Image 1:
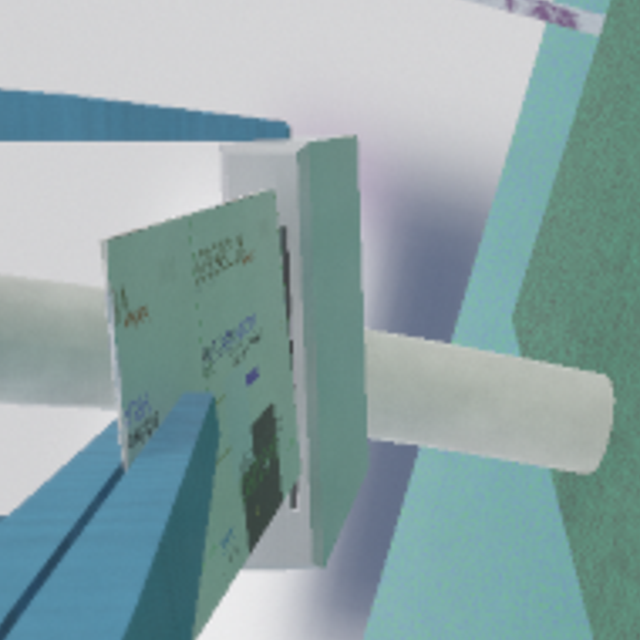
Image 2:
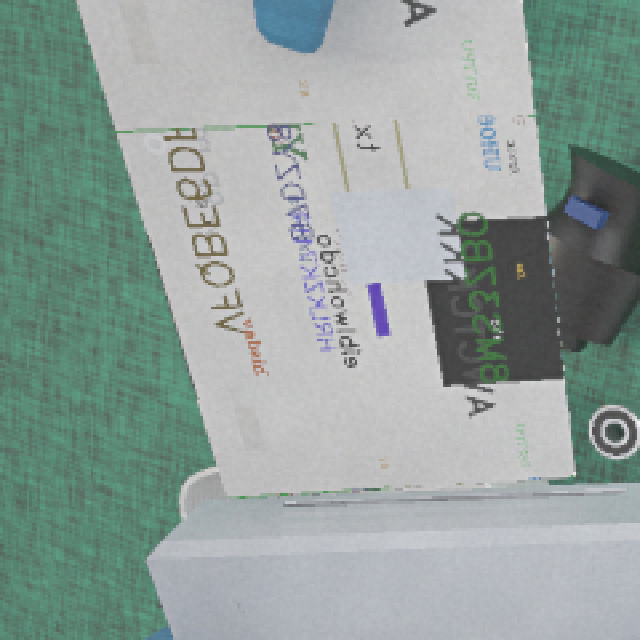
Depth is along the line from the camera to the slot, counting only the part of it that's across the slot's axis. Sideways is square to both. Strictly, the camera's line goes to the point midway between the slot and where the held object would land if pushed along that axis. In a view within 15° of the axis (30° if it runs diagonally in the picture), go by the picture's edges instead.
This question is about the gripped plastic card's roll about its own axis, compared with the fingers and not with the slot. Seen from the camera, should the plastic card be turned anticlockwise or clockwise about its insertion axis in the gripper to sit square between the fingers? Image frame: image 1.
Clockwise
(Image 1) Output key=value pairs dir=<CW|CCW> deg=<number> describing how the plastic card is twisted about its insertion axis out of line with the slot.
dir=CCW deg=3
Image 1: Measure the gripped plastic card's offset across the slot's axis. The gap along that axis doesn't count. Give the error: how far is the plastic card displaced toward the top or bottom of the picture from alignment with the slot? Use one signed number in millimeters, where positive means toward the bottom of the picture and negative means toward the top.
-7.7 mm
